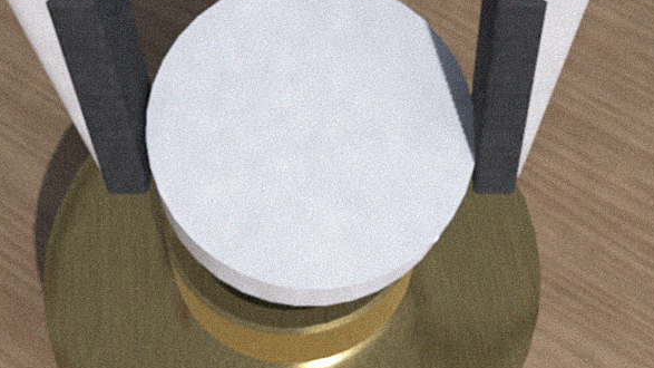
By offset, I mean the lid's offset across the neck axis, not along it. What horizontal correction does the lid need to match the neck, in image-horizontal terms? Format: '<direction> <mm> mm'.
left 3 mm
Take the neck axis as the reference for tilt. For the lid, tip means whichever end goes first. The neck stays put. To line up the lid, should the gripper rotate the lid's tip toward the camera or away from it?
Rotate the tip 11.7° toward the camera.
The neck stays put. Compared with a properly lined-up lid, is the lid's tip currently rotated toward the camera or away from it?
The tip is rotated 11.7° away from the camera.
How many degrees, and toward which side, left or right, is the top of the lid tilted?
3.0 degrees, right
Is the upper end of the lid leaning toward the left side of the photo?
No
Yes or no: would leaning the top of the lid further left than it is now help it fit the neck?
yes
